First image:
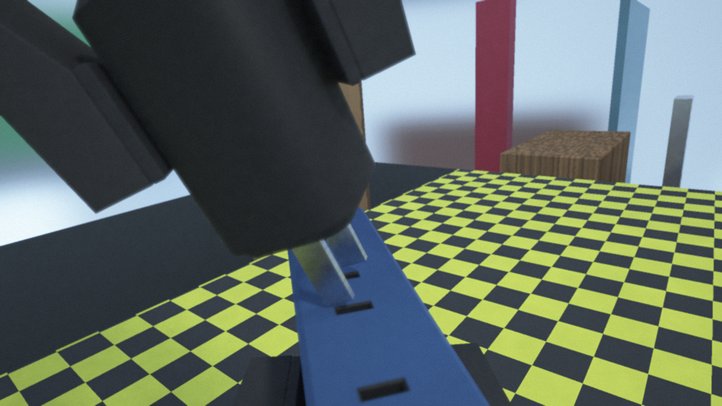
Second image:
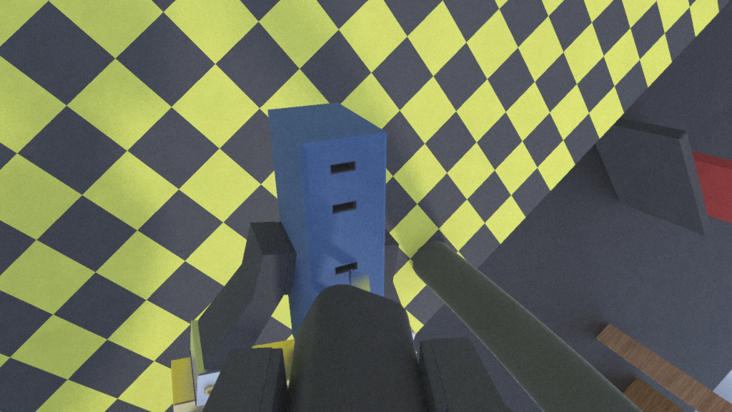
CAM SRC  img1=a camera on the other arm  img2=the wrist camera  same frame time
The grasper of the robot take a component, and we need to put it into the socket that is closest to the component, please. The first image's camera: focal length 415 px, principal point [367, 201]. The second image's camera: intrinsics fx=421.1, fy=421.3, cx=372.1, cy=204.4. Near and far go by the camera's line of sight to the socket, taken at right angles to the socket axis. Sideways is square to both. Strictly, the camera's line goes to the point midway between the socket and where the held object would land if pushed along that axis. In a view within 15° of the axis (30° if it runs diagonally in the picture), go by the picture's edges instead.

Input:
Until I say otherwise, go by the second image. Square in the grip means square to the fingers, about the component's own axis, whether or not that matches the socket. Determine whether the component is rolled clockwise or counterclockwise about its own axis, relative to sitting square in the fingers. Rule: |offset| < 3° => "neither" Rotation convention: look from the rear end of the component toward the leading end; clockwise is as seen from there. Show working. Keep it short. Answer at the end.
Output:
Across its leading end, its midline runs from [341, 285] to [358, 291]
Square in the fingers, that would run from [340, 288] to [359, 287]
So it's rolled about 27° clockwise
So: Clockwise
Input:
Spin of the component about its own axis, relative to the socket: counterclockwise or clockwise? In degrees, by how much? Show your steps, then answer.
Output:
Across its leading end, its midline runs from [341, 285] to [358, 291]
Matched to the socket, that would run from [340, 288] to [359, 287]
So it's rolled about 27° clockwise
So: Clockwise, 27°
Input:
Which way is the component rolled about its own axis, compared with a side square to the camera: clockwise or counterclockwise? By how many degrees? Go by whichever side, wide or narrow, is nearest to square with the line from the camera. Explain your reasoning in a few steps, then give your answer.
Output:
Across its leading end, its midline runs from [341, 285] to [358, 291]
Square to the camera, that would run from [340, 288] to [359, 287]
So it's rolled about 27° clockwise
So: Clockwise, 27°
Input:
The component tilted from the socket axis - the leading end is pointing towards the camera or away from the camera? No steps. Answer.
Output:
Away
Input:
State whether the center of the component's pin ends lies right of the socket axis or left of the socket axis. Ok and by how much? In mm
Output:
Right, 0.2 mm
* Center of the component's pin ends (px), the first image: [348, 281]
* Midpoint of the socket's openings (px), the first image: [347, 291]
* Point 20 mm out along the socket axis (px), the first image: [340, 204]
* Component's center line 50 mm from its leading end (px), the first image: [221, 53]
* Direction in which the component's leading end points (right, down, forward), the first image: [0.41, 0.83, 0.37]
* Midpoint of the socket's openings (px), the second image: [346, 284]
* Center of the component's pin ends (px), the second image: [350, 288]
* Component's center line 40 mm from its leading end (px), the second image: [353, 389]
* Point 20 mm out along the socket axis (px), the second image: [372, 322]
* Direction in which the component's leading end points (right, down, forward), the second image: [-0.07, -0.43, 0.90]
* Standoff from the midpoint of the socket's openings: 2.4 mm
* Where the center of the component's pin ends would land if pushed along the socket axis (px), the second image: [347, 284]
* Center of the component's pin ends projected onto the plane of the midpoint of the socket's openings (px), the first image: [349, 291]
